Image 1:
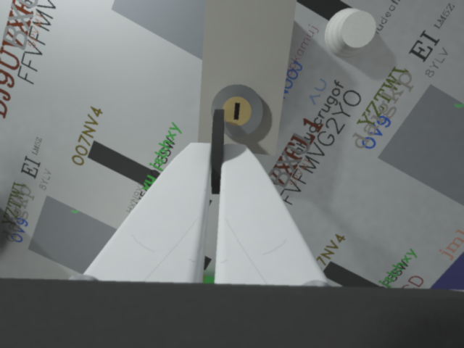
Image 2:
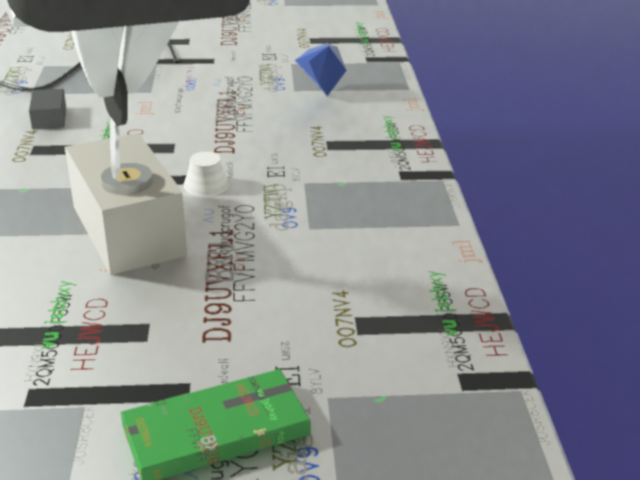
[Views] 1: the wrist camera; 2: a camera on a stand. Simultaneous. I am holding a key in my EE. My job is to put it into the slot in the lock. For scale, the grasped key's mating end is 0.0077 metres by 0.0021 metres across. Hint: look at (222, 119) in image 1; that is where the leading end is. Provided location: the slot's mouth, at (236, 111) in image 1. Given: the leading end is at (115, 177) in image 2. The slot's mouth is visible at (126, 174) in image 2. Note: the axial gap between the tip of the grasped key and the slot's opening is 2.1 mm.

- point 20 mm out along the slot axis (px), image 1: (234, 116)
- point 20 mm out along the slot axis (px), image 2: (122, 138)
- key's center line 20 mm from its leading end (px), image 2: (115, 141)
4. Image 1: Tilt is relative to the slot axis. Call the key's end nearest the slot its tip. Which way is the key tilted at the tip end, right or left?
Left
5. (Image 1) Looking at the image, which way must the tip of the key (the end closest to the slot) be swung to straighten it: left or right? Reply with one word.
right
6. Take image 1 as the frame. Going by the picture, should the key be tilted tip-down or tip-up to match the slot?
tip-down
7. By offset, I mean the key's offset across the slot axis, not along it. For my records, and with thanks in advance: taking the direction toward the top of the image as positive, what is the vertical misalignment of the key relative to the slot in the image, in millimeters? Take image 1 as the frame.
-3.7 mm
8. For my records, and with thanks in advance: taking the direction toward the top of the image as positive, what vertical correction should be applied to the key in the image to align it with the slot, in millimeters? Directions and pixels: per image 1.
+3.7 mm
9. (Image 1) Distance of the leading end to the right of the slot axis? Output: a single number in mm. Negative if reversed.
-6.7
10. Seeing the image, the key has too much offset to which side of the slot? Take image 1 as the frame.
The left
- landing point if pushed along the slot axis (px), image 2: (116, 181)
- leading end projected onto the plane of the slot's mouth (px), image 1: (222, 119)
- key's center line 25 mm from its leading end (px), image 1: (220, 134)
